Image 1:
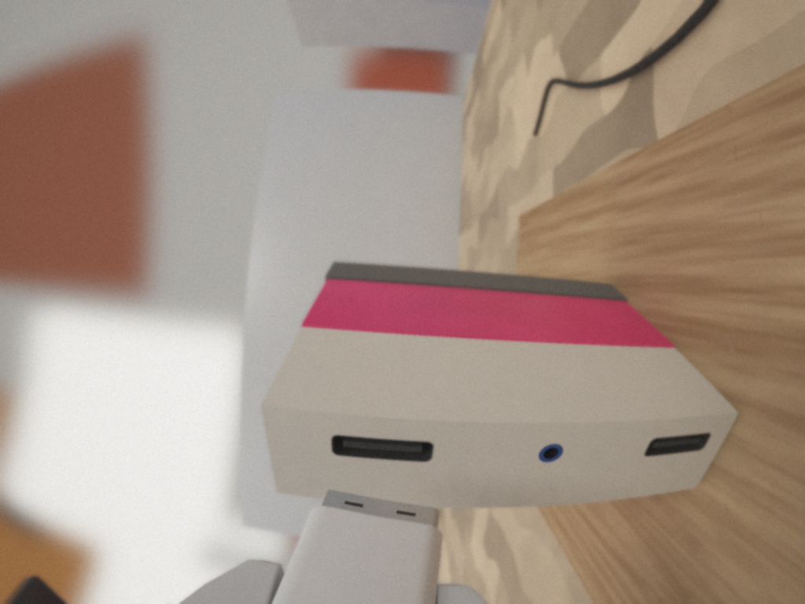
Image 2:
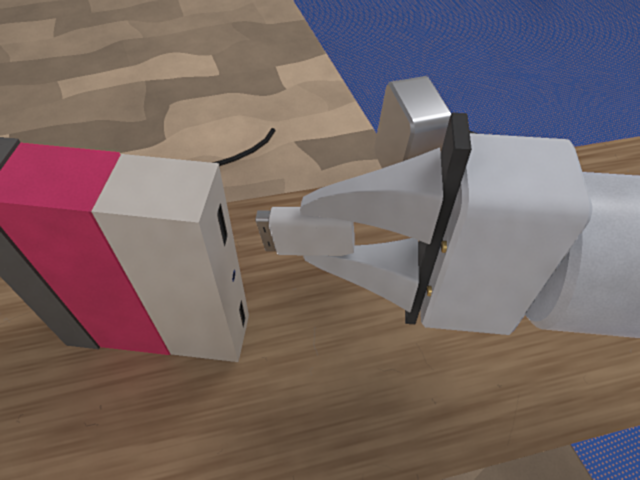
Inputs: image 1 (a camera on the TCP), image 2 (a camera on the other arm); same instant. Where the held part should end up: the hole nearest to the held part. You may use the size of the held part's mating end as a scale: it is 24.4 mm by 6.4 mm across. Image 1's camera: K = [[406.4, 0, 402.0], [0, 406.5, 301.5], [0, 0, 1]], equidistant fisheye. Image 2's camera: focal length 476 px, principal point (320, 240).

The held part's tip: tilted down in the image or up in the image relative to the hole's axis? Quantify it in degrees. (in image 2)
5.3° down

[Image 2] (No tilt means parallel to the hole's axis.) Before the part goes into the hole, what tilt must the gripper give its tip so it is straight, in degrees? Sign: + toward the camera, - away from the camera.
+5.4°

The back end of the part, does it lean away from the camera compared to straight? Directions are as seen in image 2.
No

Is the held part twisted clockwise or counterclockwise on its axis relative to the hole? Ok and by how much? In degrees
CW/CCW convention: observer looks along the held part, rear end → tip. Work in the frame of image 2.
0.2° clockwise

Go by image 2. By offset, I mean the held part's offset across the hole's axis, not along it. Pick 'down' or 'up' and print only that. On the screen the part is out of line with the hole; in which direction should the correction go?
up

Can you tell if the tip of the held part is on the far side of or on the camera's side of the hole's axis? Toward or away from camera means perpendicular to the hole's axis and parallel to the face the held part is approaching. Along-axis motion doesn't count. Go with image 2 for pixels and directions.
far side

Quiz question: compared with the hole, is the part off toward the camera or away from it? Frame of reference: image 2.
Away from it

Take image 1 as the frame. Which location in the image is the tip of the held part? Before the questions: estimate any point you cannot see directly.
(381, 508)

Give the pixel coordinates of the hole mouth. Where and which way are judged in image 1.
(382, 449)

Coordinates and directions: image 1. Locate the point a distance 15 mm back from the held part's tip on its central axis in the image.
(366, 564)

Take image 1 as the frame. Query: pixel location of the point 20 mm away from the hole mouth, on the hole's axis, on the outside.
(376, 512)

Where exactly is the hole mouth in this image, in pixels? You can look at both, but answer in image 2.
(222, 225)

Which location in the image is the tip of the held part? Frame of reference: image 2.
(261, 231)

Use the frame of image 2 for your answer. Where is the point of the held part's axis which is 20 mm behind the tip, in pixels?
(304, 231)

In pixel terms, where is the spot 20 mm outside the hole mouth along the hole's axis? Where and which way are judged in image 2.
(265, 229)

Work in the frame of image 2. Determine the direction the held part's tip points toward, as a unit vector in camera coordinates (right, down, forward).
[-0.99, -0.01, 0.14]

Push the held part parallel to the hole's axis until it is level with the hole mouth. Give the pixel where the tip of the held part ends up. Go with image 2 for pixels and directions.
(222, 227)

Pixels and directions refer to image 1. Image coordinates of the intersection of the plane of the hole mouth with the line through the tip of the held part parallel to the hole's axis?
(386, 450)
